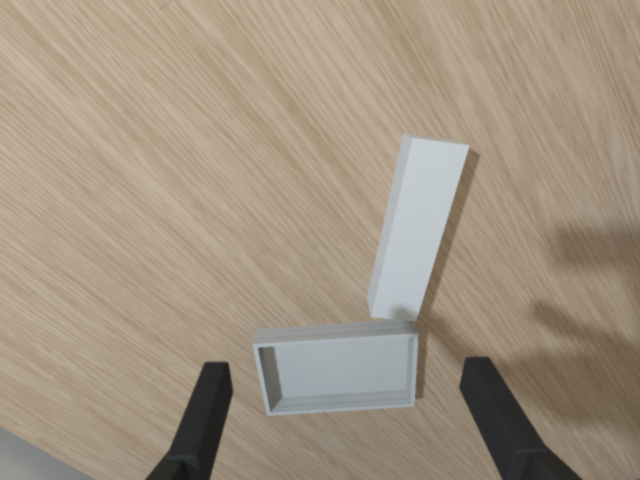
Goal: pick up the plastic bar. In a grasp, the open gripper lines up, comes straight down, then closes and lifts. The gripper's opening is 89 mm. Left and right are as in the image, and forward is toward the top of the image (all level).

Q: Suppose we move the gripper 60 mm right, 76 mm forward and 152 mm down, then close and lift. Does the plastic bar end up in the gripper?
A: No

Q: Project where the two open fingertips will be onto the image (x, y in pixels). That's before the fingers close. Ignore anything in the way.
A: (354, 127) and (480, 125)

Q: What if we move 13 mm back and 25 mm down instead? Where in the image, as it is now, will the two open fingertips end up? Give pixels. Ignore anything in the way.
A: (247, 356) and (436, 352)

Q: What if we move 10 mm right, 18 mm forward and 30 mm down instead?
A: (265, 295) and (465, 291)

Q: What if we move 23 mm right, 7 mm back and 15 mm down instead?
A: (294, 361) and (497, 357)

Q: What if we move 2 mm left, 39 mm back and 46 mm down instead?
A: (253, 364) and (412, 361)
